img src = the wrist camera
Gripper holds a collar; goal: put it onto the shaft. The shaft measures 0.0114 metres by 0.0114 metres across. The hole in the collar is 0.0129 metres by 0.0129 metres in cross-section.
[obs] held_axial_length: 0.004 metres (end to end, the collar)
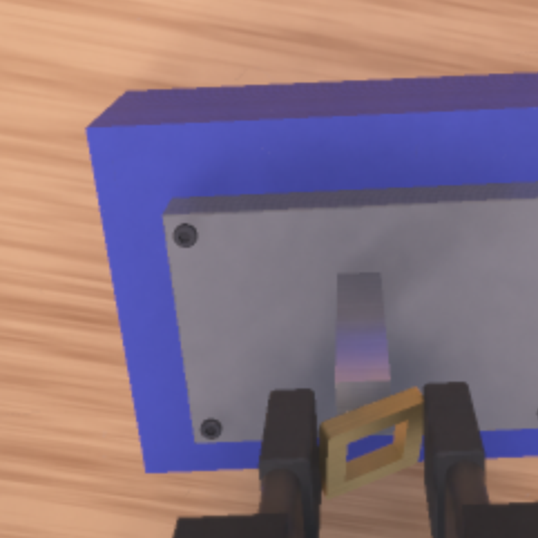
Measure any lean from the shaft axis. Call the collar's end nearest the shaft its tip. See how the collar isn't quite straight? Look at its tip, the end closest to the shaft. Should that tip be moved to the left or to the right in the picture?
Right
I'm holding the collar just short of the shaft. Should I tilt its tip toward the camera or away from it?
Away from the camera.
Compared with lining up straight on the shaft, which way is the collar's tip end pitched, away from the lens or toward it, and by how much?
Toward the lens, 21.8°
